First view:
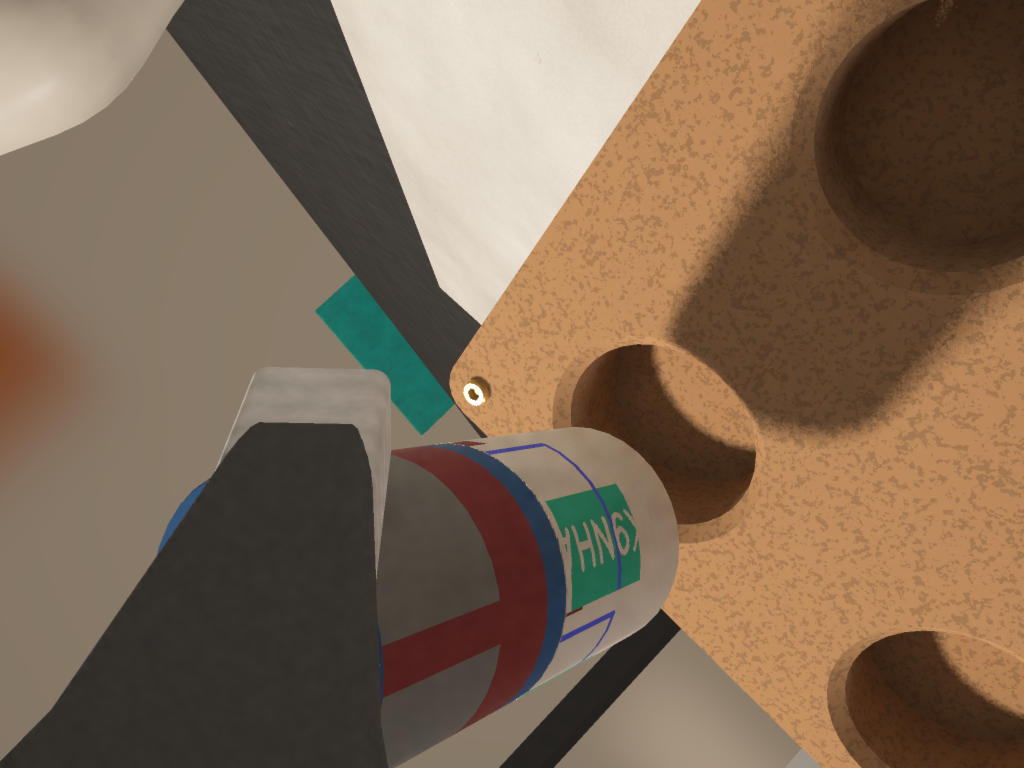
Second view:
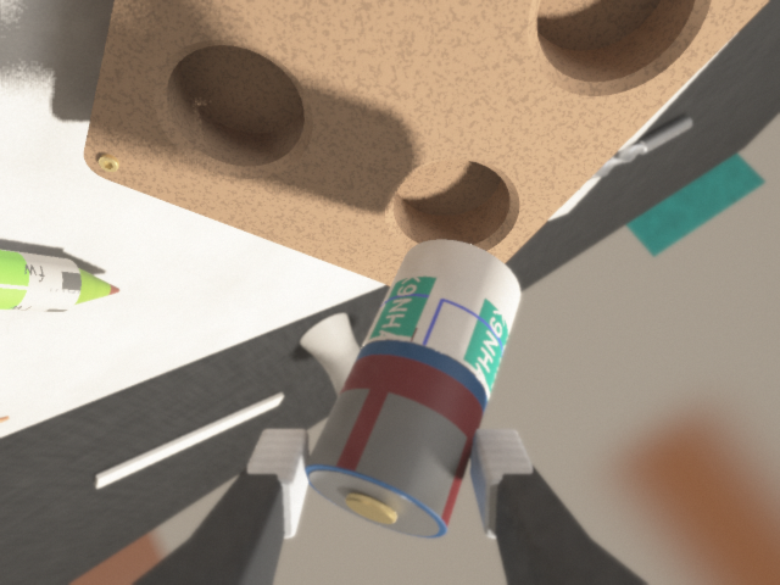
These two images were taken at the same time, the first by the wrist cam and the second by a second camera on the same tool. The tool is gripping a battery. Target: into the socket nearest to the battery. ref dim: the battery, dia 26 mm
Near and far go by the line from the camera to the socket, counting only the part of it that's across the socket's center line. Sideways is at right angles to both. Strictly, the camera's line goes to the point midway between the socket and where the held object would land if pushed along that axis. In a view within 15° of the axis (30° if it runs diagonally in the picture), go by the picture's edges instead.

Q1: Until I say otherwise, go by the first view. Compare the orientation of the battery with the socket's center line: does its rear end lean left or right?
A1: left
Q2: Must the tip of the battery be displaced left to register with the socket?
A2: yes
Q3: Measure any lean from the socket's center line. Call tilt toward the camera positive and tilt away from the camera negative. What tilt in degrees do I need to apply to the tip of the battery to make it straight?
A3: +16°
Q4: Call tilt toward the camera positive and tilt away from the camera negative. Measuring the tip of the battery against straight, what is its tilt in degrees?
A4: -16°
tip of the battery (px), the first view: (580, 534)
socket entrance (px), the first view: (652, 443)
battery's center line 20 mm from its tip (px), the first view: (483, 566)
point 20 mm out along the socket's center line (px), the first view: (584, 515)
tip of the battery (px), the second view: (460, 281)
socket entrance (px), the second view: (451, 213)
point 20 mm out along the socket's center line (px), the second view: (458, 273)
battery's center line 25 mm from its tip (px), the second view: (421, 379)
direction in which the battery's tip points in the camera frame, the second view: [0.36, -0.76, 0.54]
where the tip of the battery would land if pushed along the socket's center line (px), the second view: (452, 209)
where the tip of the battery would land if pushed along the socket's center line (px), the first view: (661, 447)
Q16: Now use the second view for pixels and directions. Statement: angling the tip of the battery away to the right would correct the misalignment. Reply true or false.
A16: false
